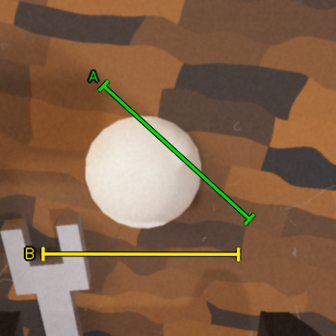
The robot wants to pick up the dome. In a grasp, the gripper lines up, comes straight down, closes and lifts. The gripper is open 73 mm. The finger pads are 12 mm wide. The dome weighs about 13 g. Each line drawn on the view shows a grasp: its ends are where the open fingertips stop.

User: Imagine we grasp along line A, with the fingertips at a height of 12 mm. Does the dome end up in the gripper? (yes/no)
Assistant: no
